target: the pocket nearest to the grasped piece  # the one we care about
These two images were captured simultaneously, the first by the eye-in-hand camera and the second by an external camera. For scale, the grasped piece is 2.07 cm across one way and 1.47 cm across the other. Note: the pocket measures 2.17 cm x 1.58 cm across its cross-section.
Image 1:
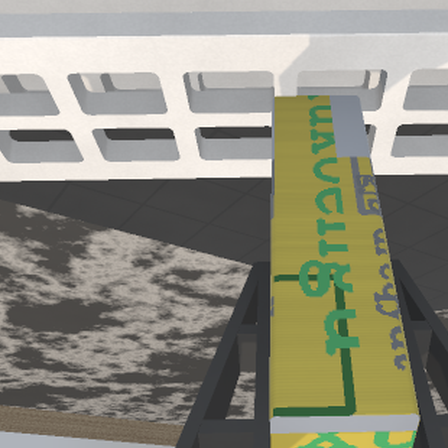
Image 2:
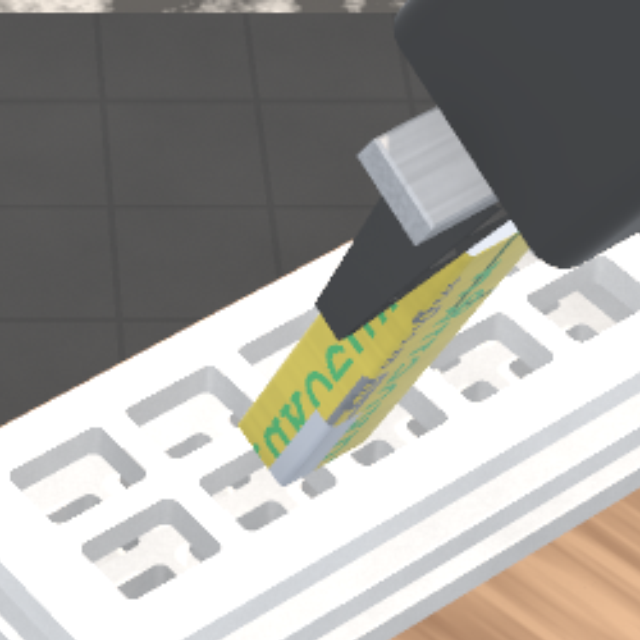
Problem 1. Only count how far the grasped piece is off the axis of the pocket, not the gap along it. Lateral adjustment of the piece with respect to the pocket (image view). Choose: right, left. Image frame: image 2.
Left

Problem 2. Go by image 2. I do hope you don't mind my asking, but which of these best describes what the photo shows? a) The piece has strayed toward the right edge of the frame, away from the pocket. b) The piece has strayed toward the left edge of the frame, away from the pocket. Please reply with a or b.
a

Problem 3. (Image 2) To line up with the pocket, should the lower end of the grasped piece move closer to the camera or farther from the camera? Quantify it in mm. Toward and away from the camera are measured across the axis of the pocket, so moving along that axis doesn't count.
5 mm closer

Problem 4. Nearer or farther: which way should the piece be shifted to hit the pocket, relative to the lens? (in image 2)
Nearer

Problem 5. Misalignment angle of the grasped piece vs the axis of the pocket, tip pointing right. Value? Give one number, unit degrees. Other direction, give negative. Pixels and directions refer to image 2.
-15

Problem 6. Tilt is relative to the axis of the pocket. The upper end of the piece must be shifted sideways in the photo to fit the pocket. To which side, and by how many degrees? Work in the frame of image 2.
Left, 15°

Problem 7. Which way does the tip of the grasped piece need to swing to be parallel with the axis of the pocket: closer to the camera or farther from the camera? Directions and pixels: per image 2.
closer
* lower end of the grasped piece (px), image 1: (315, 122)
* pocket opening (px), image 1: (340, 91)
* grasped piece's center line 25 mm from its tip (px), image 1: (320, 186)
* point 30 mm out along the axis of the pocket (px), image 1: (348, 195)
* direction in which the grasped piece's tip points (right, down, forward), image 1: [-0.02, -0.67, 0.74]
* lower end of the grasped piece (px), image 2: (302, 431)
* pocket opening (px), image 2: (267, 481)
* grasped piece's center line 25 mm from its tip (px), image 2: (352, 369)
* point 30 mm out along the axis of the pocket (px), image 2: (286, 367)
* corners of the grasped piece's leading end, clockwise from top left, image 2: (235, 423), (321, 375), (368, 440), (281, 489)
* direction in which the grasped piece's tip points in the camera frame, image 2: [-0.20, 0.37, 0.90]
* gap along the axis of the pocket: 9 mm
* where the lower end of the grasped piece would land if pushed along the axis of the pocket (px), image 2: (296, 466)
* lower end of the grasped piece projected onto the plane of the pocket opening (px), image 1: (313, 91)

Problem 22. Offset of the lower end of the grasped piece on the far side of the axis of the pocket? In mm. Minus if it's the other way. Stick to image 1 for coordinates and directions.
-1
